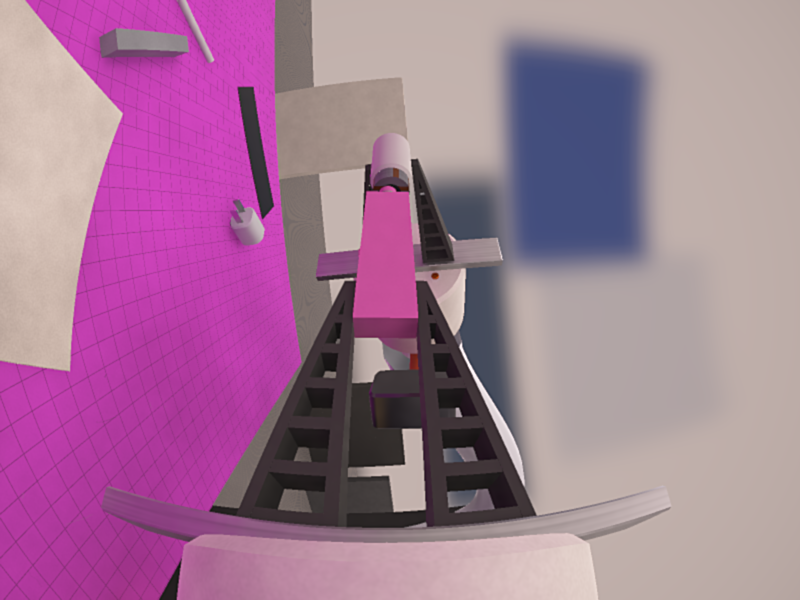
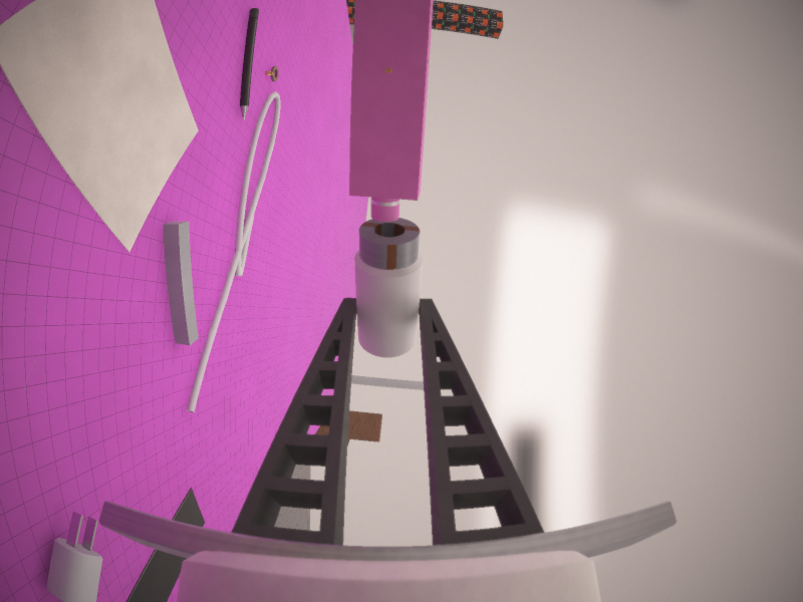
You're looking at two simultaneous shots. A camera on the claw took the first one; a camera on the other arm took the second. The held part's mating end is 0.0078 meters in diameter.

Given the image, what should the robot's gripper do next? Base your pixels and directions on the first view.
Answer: Tilt the held part's tail end 8° farther from the camera, pivoting on its tip. Shift the held part 0.15 cm right and 0.13 cm farther from the camera. Then push it straight in.
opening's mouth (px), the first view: (391, 191)
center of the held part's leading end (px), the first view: (387, 193)
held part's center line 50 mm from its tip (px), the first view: (386, 264)
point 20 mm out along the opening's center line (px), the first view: (391, 220)
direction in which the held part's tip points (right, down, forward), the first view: [-0.02, -0.71, 0.71]
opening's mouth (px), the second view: (389, 229)
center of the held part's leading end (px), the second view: (384, 217)
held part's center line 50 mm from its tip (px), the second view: (393, 31)
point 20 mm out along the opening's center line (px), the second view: (391, 159)
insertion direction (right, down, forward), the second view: [-0.04, 0.78, 0.62]
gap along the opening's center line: 0.30 cm
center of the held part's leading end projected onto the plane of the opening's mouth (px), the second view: (384, 227)
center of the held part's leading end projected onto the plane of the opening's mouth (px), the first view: (387, 189)

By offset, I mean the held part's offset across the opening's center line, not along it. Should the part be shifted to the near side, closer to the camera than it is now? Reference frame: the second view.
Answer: Yes
